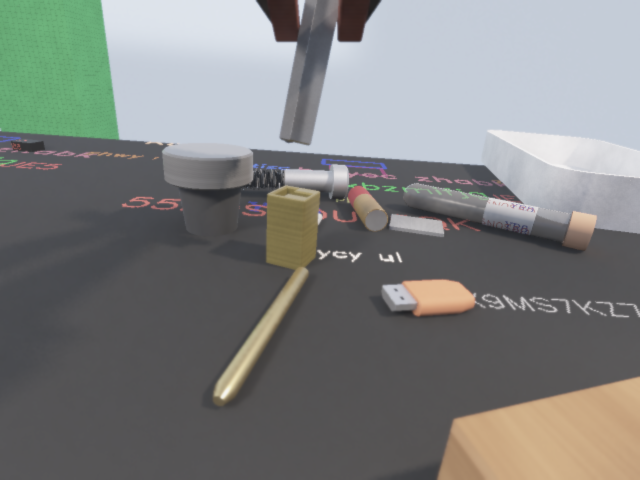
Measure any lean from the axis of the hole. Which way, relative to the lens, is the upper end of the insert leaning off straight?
Away from the lens

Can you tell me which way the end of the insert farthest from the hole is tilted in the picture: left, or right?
Right

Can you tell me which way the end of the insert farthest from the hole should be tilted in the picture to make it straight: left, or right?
Left

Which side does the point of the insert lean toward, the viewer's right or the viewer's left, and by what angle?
The viewer's left, 9°
